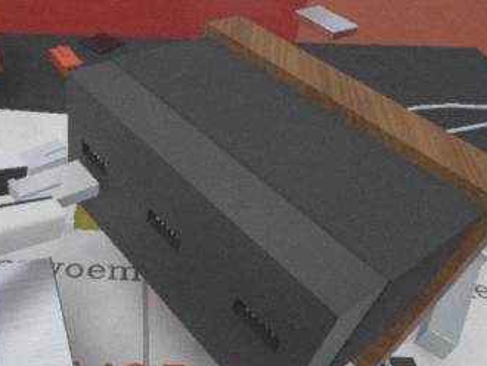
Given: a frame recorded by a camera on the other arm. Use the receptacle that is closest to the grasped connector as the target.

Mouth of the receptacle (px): (93, 158)
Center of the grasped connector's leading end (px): (88, 176)
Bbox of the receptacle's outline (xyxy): [81, 139, 106, 178]
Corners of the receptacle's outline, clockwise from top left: (82, 139), (106, 164), (105, 178), (81, 153)
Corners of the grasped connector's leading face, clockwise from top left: (78, 159), (99, 183), (99, 194), (78, 170)
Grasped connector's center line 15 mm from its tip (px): (44, 192)
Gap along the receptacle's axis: 0.4 mm
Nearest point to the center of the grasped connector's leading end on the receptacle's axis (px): (92, 159)
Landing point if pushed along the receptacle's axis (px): (89, 176)
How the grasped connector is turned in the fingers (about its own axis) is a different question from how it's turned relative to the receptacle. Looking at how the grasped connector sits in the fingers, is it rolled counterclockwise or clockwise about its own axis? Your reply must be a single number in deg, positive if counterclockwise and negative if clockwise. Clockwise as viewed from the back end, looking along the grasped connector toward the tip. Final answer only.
0
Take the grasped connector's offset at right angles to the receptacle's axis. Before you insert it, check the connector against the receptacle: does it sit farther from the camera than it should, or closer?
Farther
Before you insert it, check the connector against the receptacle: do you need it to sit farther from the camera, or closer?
Closer
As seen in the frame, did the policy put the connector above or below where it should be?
Below
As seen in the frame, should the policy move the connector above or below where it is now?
Above
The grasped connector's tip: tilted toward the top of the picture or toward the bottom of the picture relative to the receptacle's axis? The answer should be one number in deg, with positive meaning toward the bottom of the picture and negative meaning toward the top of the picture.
+1
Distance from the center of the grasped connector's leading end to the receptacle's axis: 8.6 mm
